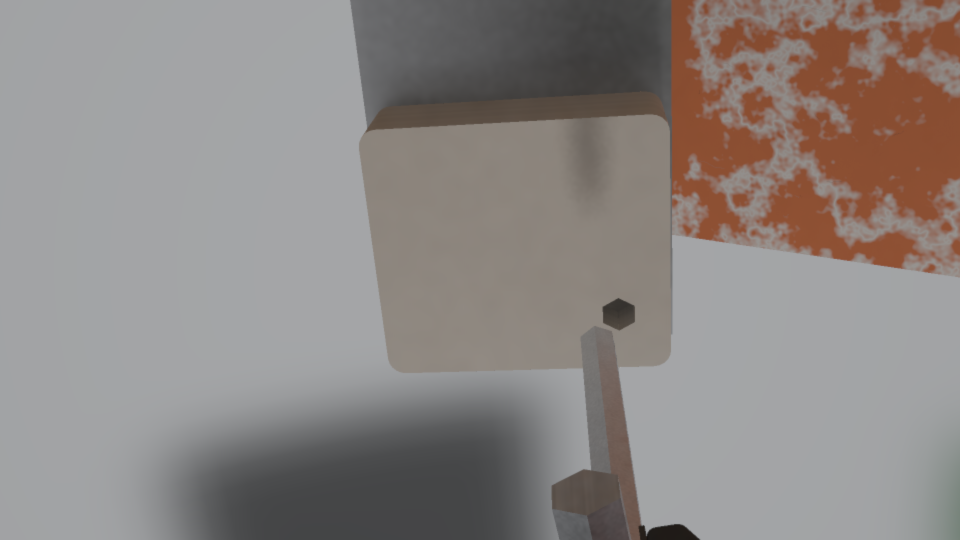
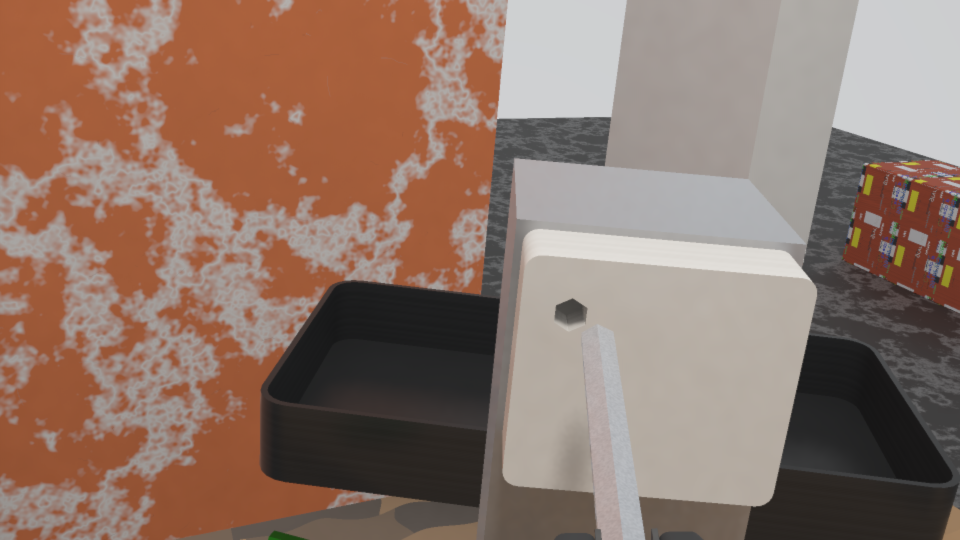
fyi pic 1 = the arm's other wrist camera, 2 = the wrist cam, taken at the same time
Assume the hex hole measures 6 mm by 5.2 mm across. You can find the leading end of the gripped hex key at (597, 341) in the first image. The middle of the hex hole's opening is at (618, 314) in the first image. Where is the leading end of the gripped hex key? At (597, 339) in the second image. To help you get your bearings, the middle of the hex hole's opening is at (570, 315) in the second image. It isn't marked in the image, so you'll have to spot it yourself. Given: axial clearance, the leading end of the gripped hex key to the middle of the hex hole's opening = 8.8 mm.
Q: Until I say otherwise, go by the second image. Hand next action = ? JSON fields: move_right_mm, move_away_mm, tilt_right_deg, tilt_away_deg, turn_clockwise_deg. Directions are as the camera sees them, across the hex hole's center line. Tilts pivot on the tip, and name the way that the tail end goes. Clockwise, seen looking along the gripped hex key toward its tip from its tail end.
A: {"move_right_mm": -3.4, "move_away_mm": -1.1, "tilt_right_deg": 2, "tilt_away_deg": -1, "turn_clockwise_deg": 8}
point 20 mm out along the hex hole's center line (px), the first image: (624, 377)
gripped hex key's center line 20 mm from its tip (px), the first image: (605, 406)
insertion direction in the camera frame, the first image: [0.08, -0.41, 0.91]
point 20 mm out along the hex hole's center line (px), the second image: (579, 369)
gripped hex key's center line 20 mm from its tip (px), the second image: (605, 404)
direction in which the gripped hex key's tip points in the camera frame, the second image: [0.05, -0.38, 0.92]
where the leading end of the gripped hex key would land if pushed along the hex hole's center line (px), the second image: (592, 317)
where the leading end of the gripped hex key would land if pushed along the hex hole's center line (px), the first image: (596, 315)

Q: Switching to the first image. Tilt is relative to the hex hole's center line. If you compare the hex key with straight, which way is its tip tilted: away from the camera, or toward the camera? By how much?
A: Away from the camera, 2 degrees

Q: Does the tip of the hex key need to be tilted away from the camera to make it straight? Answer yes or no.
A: no
